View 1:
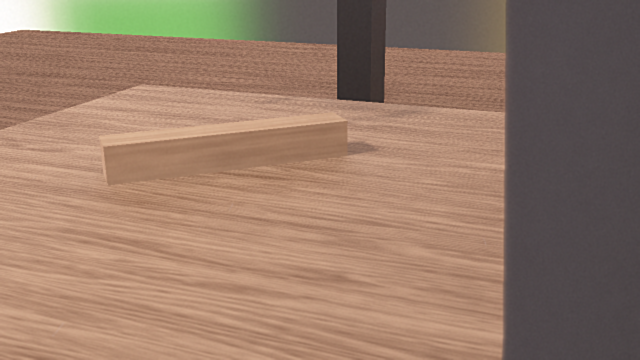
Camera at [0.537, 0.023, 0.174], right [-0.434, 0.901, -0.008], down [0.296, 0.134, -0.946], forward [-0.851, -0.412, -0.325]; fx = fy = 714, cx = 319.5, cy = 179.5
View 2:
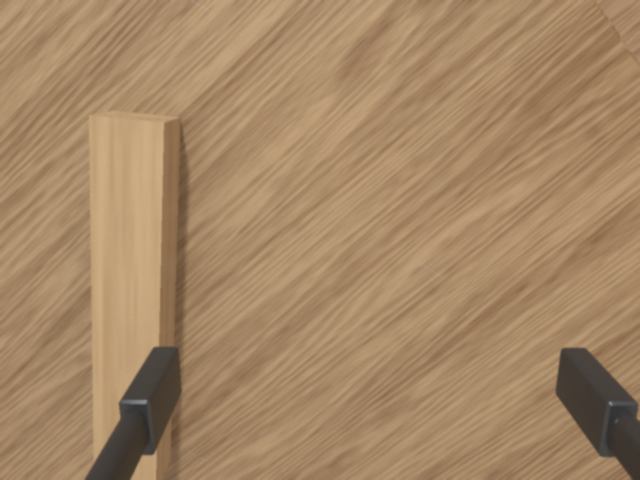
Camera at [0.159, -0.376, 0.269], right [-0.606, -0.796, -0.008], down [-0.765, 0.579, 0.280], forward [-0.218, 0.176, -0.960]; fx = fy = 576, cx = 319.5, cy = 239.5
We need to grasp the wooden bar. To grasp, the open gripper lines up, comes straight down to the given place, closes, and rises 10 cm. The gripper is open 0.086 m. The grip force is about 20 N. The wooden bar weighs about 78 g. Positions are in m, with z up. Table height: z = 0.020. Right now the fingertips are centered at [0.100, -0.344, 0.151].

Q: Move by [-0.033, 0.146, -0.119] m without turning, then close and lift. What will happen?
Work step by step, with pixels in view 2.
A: Open fingertips: [57, 459] and [234, 460]
Their height above the table: 0.011 m
Way in: clear.
The fingers overlap it by 0.015 m from their tips.
Width at the pads: 0.028 m
Once gripped, the pads press on it head-on.
Weight: about 78 g
Center of mass: [135, 312], 0.079 m horizontally from the middle of where it's gripped
The pads can hold that.
Answer: It's held firmly, and lifts cleanly.

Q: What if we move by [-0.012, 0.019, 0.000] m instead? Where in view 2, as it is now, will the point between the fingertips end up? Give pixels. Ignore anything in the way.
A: [332, 447]

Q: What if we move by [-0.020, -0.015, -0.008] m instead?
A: [463, 378]

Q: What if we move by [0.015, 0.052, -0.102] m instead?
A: [226, 288]

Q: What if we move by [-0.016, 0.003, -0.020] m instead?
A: [390, 382]

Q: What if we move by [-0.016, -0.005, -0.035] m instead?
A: [406, 342]

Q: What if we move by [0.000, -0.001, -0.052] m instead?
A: [358, 287]

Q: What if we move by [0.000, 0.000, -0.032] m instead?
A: [360, 313]

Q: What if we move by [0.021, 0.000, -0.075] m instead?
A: [317, 217]
